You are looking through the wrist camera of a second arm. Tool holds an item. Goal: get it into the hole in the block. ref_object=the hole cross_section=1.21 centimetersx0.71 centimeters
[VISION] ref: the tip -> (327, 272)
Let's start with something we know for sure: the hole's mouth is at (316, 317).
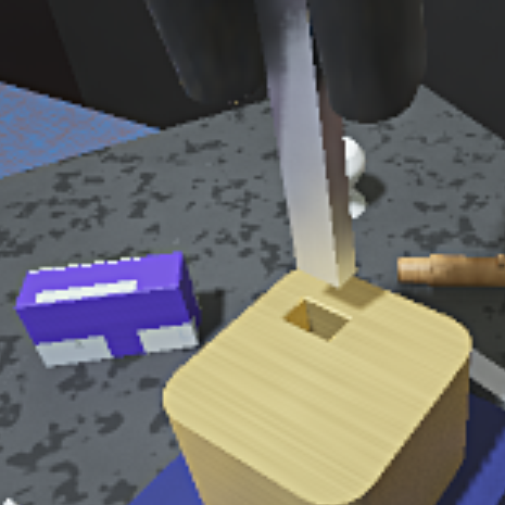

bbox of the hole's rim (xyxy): [282, 297, 349, 339]
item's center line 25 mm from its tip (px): (313, 168)
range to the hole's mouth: 14.6 cm
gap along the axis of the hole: 9.6 mm
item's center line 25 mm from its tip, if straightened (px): (313, 168)
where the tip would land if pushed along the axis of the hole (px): (331, 306)

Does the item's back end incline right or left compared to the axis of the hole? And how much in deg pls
0°

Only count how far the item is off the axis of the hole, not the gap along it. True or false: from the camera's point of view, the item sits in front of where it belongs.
False

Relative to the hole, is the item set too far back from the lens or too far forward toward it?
Too far back from the lens, 2.8 mm.

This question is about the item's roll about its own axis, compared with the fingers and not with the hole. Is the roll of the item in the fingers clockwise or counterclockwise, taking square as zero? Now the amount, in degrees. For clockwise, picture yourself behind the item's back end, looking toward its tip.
18° clockwise
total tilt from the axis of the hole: 0°
